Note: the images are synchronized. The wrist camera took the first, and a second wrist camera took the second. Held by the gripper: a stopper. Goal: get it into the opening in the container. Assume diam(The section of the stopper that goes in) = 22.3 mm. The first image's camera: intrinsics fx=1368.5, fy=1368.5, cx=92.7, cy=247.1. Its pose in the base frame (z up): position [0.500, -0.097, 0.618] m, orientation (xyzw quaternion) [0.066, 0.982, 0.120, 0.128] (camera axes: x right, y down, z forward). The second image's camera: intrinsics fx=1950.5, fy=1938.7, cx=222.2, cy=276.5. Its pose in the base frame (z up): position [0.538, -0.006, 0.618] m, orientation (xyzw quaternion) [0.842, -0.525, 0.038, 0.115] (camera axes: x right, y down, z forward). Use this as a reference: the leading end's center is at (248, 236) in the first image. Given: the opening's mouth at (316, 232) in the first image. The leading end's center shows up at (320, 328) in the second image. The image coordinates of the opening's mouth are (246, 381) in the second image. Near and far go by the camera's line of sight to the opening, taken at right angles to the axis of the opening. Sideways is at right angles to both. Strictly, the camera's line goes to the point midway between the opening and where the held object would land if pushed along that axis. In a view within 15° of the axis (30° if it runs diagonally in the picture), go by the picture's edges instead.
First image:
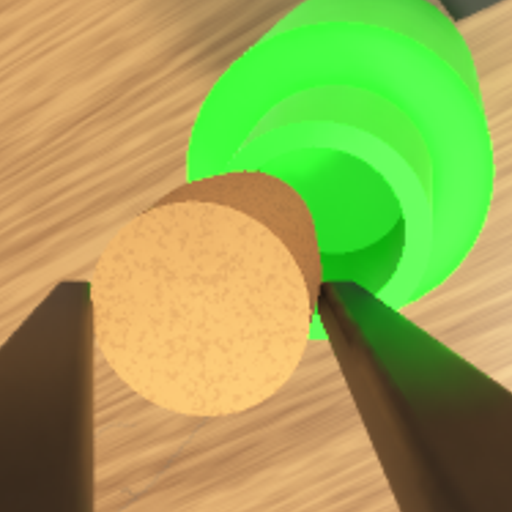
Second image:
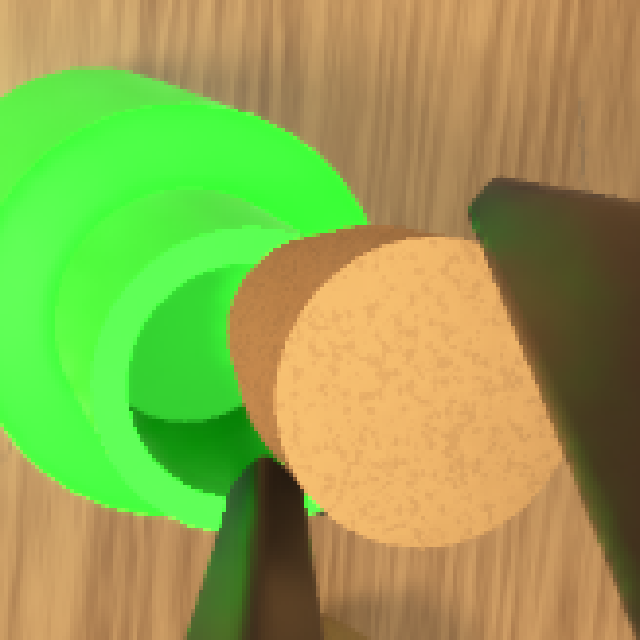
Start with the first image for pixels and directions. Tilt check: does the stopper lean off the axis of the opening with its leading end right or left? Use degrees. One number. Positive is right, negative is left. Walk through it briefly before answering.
Leading end at (248, 236)
30 mm back along its center line: (201, 304)
If it were straight, that would be at (211, 305)
The difference has a component of 9.4 px left
At about 9.4 px/mm, that's 9.4 / 9.4 = 1.0 mm
Its rear end leans asin(1.0 / 30) = 2° that way, so its leading end points right
Answer: +2
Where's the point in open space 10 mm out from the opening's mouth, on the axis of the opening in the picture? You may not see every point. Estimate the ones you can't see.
(310, 252)
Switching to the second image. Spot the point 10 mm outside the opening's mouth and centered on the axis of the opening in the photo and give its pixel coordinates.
(268, 405)
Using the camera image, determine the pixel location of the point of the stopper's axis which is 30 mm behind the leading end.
(420, 388)
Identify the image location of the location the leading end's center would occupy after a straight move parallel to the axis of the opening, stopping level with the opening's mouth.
(303, 315)
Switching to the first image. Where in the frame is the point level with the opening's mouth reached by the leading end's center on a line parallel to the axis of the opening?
(254, 223)
